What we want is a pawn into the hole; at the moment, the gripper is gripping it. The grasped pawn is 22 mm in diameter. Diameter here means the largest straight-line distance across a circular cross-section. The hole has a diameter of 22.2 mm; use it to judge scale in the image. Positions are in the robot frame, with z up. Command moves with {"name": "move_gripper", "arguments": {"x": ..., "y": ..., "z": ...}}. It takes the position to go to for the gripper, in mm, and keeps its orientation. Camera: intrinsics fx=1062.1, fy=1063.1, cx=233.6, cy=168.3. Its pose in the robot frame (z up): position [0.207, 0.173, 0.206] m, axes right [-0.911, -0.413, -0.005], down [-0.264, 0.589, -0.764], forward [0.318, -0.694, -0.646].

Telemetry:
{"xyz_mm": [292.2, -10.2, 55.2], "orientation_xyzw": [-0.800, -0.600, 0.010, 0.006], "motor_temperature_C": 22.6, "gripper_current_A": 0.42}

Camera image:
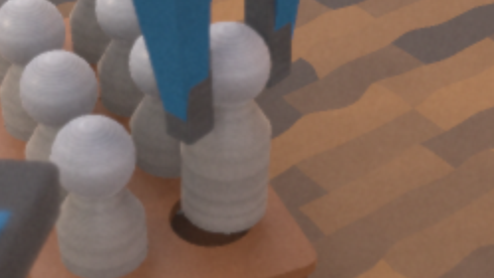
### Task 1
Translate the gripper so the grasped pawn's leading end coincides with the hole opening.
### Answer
{"name": "move_gripper", "arguments": {"x": 295.1, "y": -8.5, "z": 51.2}}
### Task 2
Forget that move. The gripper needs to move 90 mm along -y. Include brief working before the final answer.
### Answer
Now at [292.2, -10.2, 55.2]
Move by [0.0, -90.0, 0.0]
x: 292.2 + 0.0 = 292.2
y: -10.2 - 90.0 = -100.2
z: 55.2 + 0.0 = 55.2
So: {"name": "move_gripper", "arguments": {"x": 292.2, "y": -100.2, "z": 55.2}}
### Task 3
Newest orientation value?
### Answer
[-0.800, -0.600, 0.010, 0.006]
